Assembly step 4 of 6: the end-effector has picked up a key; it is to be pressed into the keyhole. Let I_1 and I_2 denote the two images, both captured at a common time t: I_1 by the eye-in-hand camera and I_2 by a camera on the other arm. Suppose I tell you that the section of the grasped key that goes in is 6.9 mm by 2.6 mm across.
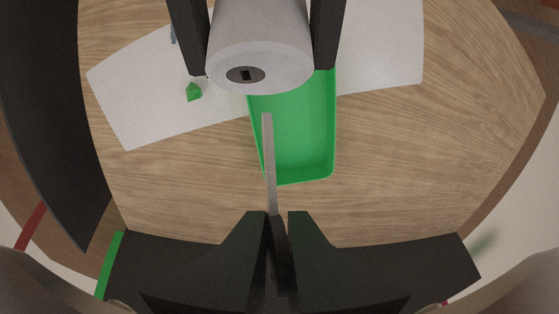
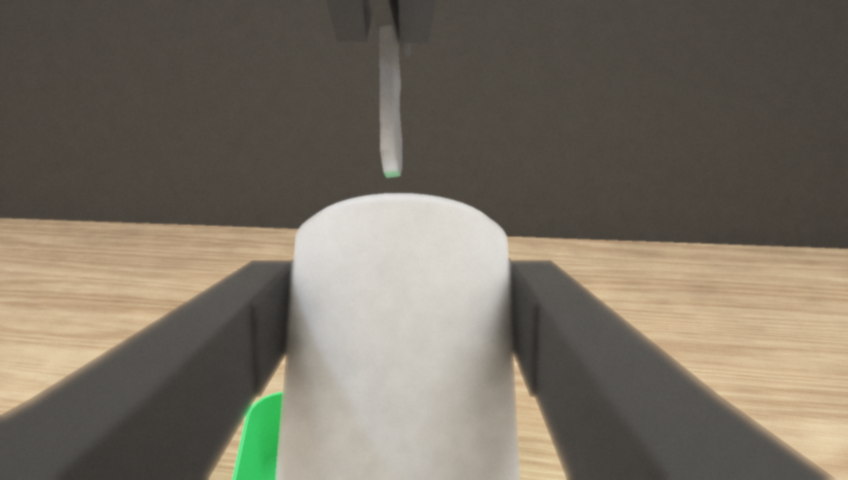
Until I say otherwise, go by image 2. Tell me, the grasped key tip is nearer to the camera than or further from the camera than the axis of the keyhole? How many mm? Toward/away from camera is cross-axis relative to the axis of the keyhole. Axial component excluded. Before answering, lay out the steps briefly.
Image 2: tip at [392, 174], keyhole at [427, 231]
Image 1: tip at [266, 113], keyhole at [245, 75]
Let g be the gap along the axis, d the offset away from image 2's camera, and s the offset to the right in image 2
s ≈ -6.3 mm
In image 2 it looks 10.5 mm out along the axis: 0.91 g - 0.41 d - 0.01 s = 10.5
In image 1 it looks 11.9 mm out along the axis: 0.89 g + 0.45 d + 0.08 s = 11.9
Solving: g = 12.6 mm, d = 2.6 mm
Answer: Further, 2.6 mm
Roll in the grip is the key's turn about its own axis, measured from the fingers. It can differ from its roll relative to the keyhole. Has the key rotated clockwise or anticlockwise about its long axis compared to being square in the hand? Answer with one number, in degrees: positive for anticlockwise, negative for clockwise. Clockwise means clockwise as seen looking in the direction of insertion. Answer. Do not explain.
-11
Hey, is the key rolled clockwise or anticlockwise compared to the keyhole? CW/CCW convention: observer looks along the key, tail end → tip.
Clockwise
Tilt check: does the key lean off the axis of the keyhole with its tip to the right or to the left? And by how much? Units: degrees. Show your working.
Tip at [392, 174]
30 mm back along its center line: [389, 42]
If it were straight, that would be at [394, 42]
The difference has a component of 5.1 px to the left
At about 5.01 px/mm, that's 5.1 / 5.01 = 1.0 mm
Its tail end leans asin(1.0 / 30) = 2° that way, so its tip points to the right
Answer: Right, 2°
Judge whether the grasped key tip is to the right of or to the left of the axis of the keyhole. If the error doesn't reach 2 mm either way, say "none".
Left
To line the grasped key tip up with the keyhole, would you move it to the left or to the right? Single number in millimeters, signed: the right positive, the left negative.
6.3
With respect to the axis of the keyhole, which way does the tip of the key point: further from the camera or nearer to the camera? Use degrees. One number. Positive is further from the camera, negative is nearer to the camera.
0
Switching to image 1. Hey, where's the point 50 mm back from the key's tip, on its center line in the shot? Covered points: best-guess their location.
[276, 268]
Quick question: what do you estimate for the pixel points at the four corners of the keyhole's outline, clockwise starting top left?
[239, 70], [248, 70], [251, 79], [243, 80]
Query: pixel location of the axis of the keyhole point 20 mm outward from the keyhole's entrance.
[245, 135]
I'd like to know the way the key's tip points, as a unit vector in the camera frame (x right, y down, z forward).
[-0.06, -0.99, 0.08]
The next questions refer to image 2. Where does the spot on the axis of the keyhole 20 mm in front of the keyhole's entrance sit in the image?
[426, 132]
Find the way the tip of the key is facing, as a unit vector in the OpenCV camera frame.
[0.03, 0.92, -0.40]
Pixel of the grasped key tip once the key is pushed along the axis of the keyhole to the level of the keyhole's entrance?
[390, 237]
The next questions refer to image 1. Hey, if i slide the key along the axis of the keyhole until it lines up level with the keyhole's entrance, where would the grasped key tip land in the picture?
[265, 77]
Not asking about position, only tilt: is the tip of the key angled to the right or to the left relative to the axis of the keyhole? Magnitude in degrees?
Left, 2°
